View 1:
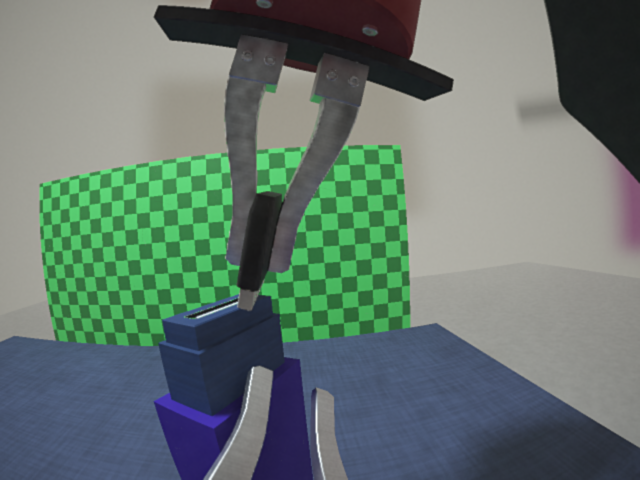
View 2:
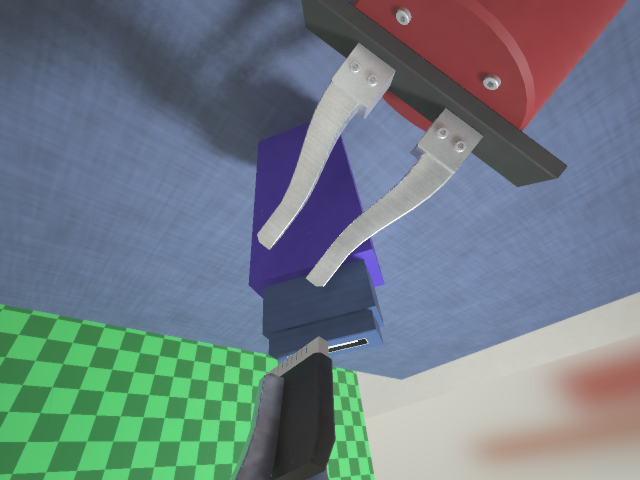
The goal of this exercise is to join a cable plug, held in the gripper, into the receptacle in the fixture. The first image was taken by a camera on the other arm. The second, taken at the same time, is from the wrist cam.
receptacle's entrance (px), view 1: (221, 306)
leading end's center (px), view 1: (252, 293)
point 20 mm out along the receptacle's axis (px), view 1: (215, 252)
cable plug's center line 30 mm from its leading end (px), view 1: (266, 216)
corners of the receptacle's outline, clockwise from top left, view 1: (183, 317), (241, 296), (252, 297), (195, 319)
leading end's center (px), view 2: (295, 358)
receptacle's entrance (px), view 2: (327, 350)
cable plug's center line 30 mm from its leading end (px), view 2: (287, 447)
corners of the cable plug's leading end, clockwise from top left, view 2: (264, 374), (318, 335), (328, 341), (274, 379)
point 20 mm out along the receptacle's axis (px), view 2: (333, 406)
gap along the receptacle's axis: 3 mm
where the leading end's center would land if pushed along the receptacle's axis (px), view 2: (294, 351)
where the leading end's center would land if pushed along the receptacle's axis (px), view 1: (252, 300)

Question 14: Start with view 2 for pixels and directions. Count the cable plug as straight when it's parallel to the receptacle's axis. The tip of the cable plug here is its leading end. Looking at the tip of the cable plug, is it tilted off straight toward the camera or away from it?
Away

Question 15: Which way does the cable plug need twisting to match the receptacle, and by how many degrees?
Clockwise, 26°

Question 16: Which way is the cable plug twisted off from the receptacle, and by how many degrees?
Counterclockwise, 26°

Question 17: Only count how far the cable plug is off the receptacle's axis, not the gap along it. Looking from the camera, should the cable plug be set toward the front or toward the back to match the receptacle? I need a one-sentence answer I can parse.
It should be set toward the back.

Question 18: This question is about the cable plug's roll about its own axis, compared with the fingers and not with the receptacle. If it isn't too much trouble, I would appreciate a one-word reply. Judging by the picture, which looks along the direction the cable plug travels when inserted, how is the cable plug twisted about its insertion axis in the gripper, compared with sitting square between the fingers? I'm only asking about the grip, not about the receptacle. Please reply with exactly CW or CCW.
CW

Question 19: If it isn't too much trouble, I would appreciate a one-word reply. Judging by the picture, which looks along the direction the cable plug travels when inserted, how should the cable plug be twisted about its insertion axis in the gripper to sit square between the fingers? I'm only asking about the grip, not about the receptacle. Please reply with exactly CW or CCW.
CCW

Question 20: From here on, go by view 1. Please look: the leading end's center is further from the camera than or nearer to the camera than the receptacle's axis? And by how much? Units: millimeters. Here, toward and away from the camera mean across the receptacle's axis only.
further, 4 mm
